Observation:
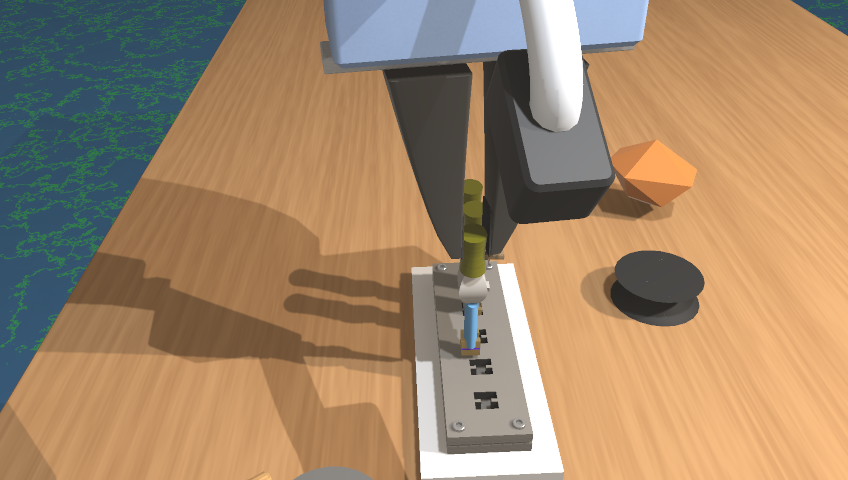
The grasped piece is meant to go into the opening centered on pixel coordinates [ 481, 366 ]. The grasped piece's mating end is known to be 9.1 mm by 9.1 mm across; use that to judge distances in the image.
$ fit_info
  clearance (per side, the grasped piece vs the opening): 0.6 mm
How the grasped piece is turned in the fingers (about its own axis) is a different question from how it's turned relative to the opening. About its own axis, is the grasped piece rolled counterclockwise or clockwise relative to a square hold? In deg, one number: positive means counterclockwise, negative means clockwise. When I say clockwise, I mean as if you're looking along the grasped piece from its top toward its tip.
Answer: -9
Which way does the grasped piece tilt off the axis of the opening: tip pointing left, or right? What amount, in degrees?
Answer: 0 degrees
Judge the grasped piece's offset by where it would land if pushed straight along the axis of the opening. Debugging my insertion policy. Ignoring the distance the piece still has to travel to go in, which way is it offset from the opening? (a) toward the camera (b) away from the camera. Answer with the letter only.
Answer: b
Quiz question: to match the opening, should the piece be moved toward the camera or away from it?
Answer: Toward it
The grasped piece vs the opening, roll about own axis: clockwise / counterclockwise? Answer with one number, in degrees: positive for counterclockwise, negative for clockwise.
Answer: -1
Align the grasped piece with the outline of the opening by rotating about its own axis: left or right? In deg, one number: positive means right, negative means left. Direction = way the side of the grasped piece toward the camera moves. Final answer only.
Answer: 1
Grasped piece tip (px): x=469, y=349
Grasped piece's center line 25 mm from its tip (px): x=471, y=310
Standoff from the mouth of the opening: 3 mm
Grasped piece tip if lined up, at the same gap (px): x=481, y=362
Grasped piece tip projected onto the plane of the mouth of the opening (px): x=469, y=353
